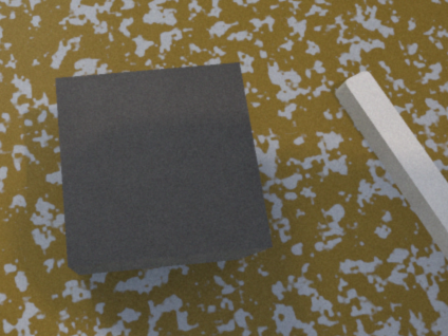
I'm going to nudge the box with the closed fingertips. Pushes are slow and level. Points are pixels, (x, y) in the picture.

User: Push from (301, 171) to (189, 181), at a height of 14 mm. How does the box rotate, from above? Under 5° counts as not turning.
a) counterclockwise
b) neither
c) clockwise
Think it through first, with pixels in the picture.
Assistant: In the picture, it goes mostly left.
The center of mass is at (153, 175). Projected to the push's height, it's at (151, 184).
The push's line passes through the center of mass.
Pushing left, through the center of mass, slides it with almost no turn.
Answer: b
